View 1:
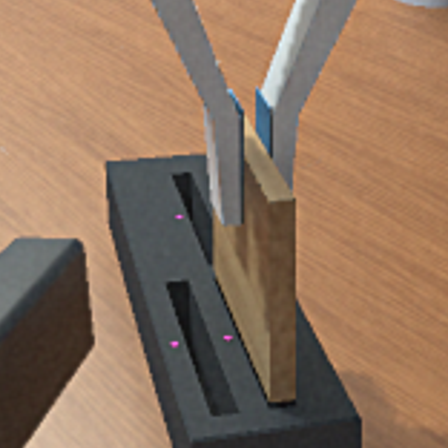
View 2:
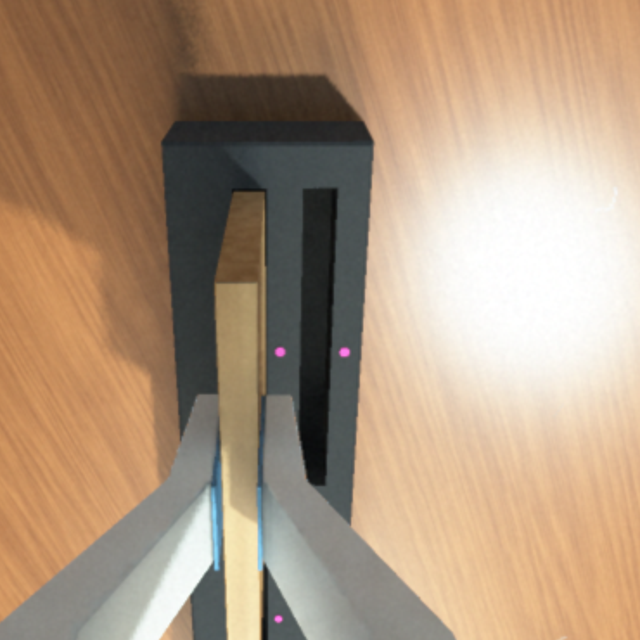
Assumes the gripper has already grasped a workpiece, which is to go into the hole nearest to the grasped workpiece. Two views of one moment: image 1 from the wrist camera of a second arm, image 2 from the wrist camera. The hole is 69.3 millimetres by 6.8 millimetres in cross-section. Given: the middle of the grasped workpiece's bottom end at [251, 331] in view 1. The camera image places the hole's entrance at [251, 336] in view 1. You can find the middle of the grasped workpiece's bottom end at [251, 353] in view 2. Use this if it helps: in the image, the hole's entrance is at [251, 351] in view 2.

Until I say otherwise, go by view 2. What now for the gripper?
It's lined up and straight, so push it straight in.
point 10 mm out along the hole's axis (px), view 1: [250, 302]
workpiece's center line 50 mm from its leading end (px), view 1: [250, 150]
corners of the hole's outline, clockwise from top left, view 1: [213, 277], [236, 274], [297, 405], [269, 409]
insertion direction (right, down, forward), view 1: [-0.07, 0.92, 0.39]
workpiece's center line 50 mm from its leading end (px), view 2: [241, 480]
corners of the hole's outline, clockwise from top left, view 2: [231, 188], [266, 188], [267, 485], [238, 485]
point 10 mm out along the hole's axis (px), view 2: [249, 371]
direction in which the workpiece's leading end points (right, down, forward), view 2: [0.02, -0.51, 0.86]
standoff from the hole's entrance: 1.4 mm
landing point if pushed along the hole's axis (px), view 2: [251, 351]
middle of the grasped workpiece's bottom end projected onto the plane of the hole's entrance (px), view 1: [251, 336]
